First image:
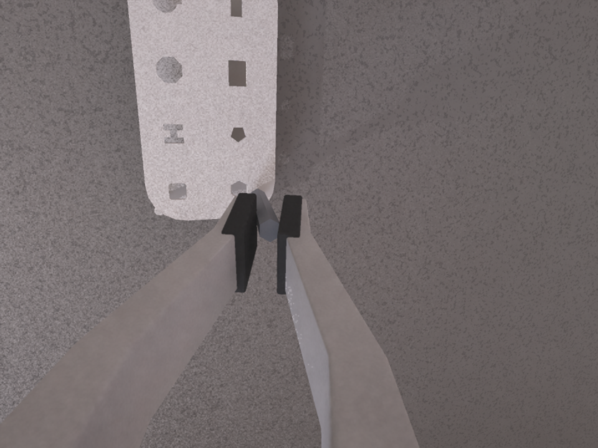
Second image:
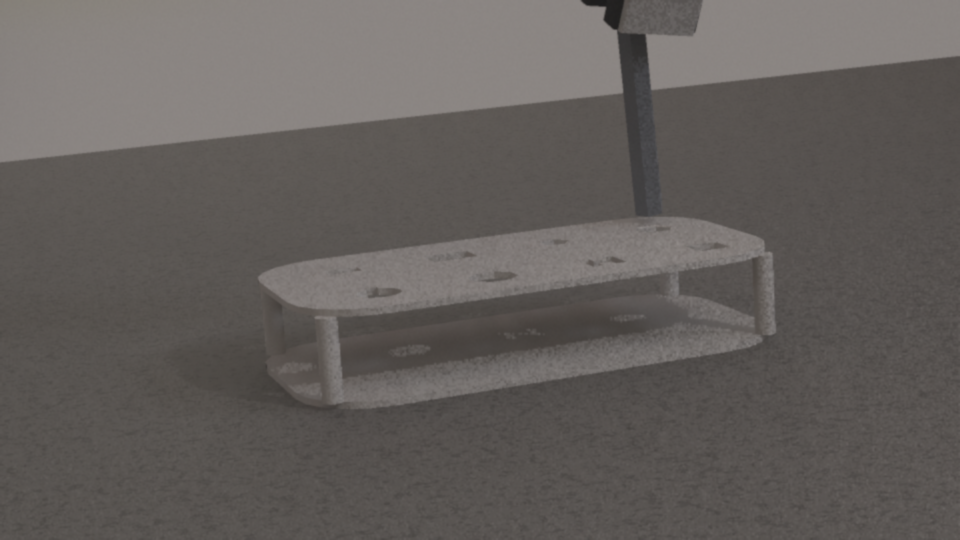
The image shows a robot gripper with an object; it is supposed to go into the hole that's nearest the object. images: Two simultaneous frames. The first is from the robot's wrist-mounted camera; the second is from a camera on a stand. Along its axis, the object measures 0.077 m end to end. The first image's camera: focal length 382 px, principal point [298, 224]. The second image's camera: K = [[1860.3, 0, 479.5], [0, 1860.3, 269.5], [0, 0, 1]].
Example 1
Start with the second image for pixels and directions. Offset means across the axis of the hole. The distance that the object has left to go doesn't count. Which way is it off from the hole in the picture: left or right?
Left
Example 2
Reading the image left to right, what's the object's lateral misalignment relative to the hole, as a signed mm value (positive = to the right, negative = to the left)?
-1.1 mm
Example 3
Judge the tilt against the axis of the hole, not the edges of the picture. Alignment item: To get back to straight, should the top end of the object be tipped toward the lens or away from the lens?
The top end should be tipped 10° away from the lens.
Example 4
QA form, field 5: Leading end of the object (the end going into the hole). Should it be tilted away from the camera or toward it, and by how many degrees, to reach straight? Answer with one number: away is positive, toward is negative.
-10°
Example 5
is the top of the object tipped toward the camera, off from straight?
yes
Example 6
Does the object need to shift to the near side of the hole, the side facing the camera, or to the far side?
near
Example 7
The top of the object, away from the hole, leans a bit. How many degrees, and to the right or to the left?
3° to the left
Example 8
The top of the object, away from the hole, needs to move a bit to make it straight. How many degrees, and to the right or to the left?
3° to the right
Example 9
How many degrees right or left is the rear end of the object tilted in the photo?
3° left.
